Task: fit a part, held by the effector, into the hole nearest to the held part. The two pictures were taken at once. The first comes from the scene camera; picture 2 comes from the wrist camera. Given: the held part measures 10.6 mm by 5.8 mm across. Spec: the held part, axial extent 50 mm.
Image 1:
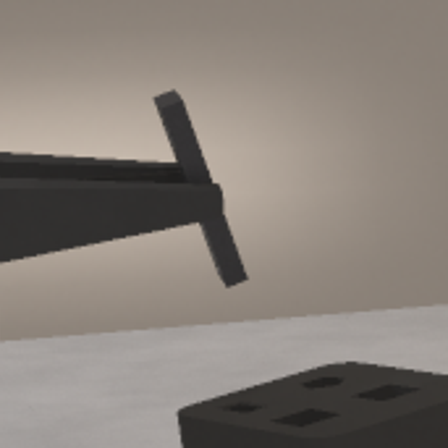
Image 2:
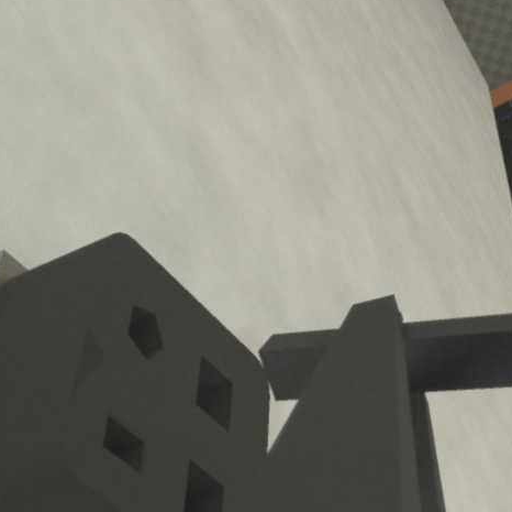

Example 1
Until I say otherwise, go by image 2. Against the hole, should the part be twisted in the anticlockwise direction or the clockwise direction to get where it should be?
anticlockwise
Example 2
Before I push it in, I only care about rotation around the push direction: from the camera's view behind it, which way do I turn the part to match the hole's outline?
Counterclockwise
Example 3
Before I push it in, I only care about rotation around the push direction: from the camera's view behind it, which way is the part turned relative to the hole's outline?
Clockwise
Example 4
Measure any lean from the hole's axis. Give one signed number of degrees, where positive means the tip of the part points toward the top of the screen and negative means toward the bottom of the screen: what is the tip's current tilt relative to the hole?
14
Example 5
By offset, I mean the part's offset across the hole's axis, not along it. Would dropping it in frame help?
Yes
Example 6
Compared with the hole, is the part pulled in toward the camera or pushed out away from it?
Pushed out
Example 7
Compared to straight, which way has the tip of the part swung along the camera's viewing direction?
Away from the camera
